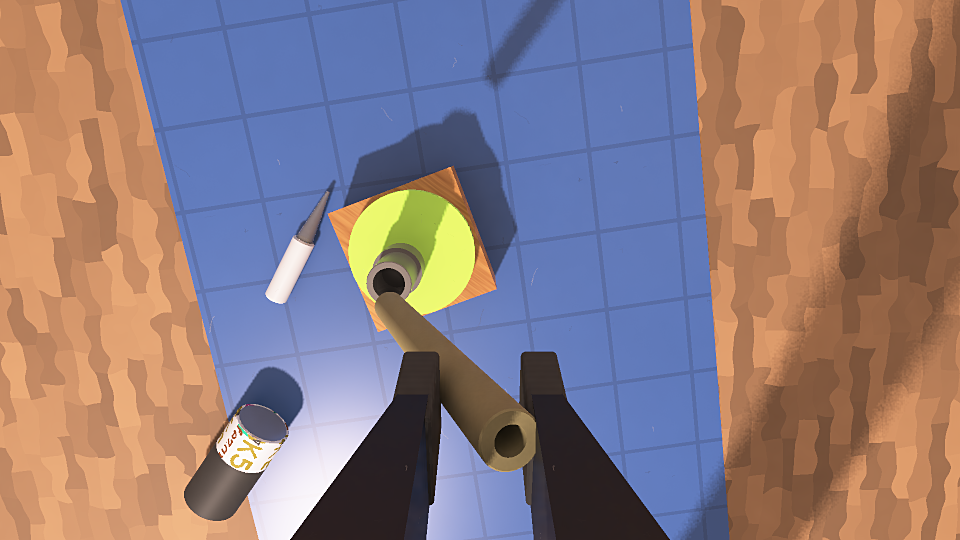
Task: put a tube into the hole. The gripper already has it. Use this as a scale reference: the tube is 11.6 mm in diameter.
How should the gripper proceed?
Swing the tube's back end 18° left and 4° down in the image, pivoting on its tip. Shift the tube 5.2 mm left and 1.7 mm up in the image. Then slide it straight in.
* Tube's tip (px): [389, 306]
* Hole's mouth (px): [388, 283]
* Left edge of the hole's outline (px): [372, 283]
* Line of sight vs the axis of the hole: 16°
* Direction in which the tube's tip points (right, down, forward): [-0.31, -0.12, 0.94]
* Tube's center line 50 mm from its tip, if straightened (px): [363, 349]
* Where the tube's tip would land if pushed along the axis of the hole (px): [400, 287]
